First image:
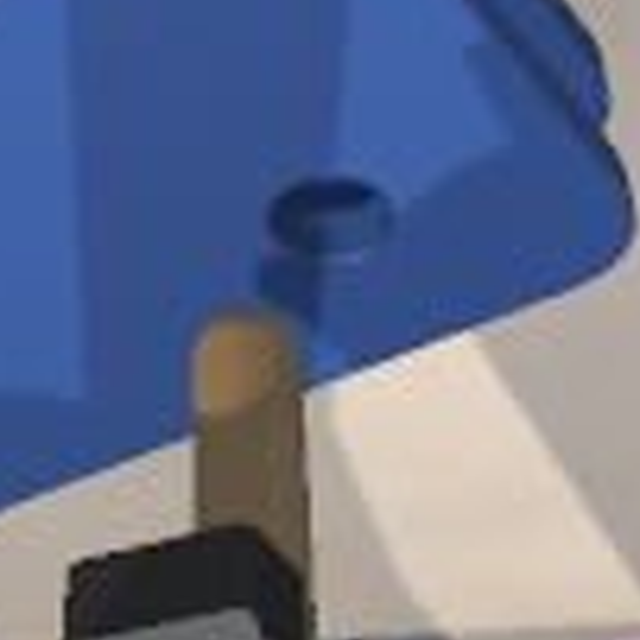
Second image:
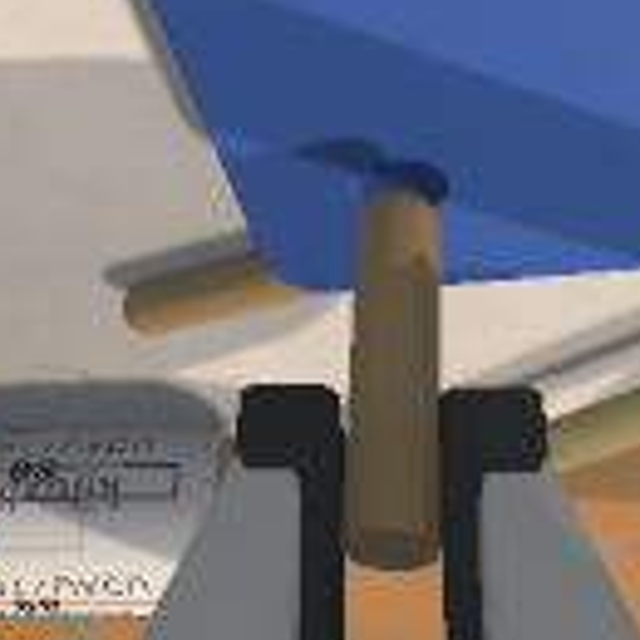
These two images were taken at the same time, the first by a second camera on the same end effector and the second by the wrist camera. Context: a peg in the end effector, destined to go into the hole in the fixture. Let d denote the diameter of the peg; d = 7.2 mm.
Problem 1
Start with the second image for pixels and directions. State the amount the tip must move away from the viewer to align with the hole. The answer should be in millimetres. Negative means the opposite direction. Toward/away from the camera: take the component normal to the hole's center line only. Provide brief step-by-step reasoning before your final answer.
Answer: The second image: tip at (399, 197), hole at (403, 188)
The first image: tip at (246, 319), hole at (330, 221)
Let g be the gap along the axis, d the offset away from the second image's camera, and s the offset to the right in the second image
s ≈ -0.4 mm
In the second image it looks 0.8 mm out along the axis: 0.79 g + 0.61 d = 0.8
In the first image it looks -5.9 mm across the axis (right is positive): 0.93 d - 0.37 s = -5.9
Solving: g = 6.0 mm, d = -6.5 mm
Final answer: 6.5

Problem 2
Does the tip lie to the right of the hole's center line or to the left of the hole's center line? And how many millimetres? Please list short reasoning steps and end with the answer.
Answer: Tip at (399, 197), hole at (403, 188)
Gap along the axis ≈ 6.0 mm
Pushed straight in, it lands at (398, 145)
Its miss has a component of 3.9 px to the left
Scale that way ≈ 10.83 px/mm
Offset = 3.9 / 10.83 = 0.4 mm
Final answer: 0.4 mm left
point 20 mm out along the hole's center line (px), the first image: (344, 472)
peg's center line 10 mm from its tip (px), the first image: (249, 446)
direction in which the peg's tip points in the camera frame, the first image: [0.05, -0.75, 0.66]
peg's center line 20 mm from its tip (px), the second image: (393, 404)
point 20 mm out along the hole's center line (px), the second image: (406, 378)
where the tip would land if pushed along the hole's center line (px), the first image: (245, 251)

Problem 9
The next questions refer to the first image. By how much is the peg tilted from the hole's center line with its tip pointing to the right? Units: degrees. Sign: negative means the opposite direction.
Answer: -1

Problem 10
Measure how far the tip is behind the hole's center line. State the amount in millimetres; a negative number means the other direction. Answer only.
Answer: 2.9

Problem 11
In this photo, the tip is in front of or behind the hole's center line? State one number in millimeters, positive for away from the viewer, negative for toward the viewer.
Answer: 2.9
